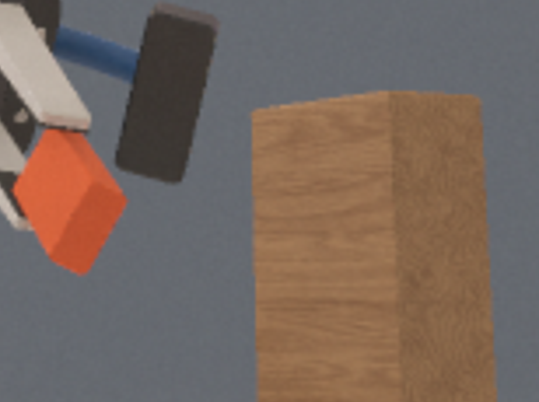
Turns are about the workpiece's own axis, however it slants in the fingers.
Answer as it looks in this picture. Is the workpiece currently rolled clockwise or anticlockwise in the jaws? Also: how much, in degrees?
17 degrees clockwise
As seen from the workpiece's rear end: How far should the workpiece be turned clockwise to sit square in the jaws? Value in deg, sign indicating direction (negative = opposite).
17
